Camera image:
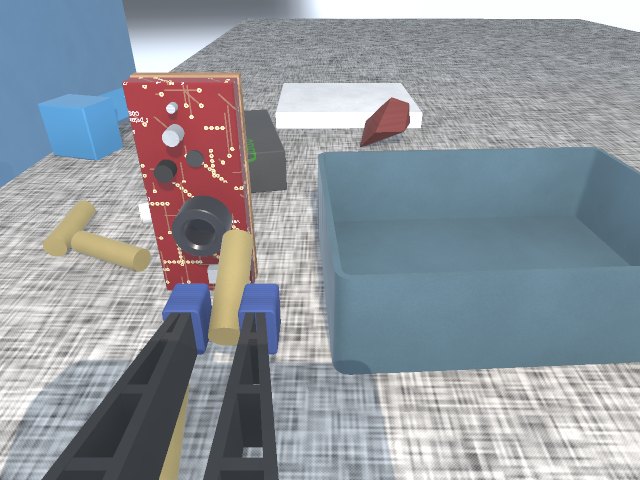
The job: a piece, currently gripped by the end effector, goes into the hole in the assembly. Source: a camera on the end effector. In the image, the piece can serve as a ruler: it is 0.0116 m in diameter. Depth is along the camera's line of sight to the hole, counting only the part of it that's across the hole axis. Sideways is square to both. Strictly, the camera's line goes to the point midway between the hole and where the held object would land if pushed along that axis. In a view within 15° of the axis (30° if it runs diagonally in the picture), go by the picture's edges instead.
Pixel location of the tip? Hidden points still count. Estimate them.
[237, 239]
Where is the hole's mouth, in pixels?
[199, 234]
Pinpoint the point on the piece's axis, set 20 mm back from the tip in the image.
[232, 281]
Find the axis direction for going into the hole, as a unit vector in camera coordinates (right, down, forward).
[0.00, -0.52, 0.86]
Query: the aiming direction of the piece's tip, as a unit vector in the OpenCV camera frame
[-0.03, -0.75, 0.66]
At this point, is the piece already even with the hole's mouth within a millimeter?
No
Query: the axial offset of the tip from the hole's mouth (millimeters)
6.0
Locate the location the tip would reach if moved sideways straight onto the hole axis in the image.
[195, 242]
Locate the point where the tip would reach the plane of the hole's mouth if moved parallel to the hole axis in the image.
[240, 231]
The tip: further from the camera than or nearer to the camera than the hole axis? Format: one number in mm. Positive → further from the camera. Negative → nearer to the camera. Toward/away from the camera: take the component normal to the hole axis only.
-7.6
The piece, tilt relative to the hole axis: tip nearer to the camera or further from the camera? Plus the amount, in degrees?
15 degrees nearer
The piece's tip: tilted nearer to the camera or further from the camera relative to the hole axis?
Nearer
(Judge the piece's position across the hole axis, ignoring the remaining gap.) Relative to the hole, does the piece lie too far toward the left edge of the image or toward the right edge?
It lies too far toward the right edge.
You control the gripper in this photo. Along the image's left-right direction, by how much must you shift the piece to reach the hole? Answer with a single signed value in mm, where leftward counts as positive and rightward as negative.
+14.5 mm
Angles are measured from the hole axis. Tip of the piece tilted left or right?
Left
